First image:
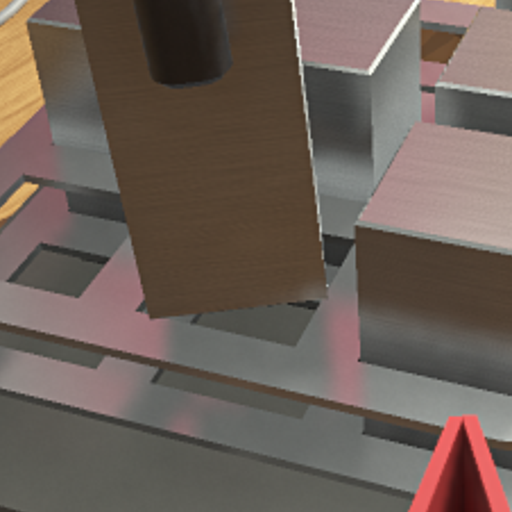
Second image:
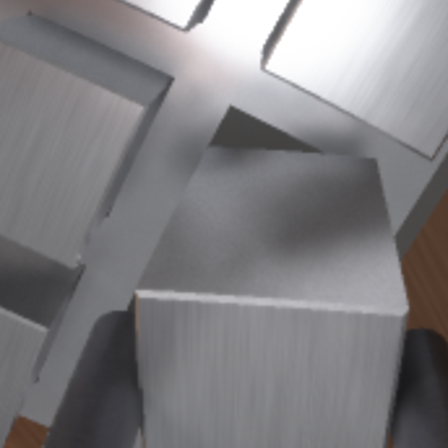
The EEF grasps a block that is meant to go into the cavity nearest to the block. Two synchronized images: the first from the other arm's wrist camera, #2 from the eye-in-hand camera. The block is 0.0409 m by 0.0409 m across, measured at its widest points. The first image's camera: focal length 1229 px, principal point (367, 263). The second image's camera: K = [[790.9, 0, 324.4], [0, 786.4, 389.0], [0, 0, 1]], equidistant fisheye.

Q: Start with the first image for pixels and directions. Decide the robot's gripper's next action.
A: Swing the block's tail end 2° right and 4° toward the camera, pivoting on its tip. Turn it 25° clockwise, as seen from its tail end. Shift the block 1.9 mm right and 5.6 mm away from the camera. Then guide it straight in.
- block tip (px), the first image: (239, 259)
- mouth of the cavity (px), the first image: (248, 274)
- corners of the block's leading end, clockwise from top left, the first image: (162, 222), (315, 205), (324, 299), (153, 319)
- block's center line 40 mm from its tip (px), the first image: (214, 113)
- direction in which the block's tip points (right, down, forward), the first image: [0.08, 0.80, 0.59]
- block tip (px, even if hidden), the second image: (286, 227)
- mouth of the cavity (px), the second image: (264, 209)
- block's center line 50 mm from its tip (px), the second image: (275, 317)
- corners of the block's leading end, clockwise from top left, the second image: (212, 148), (372, 160), (356, 301), (208, 291)
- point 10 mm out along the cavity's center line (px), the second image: (264, 220)
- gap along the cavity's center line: 9.8 mm
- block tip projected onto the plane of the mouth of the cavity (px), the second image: (285, 215)
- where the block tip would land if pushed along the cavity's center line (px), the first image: (243, 289)
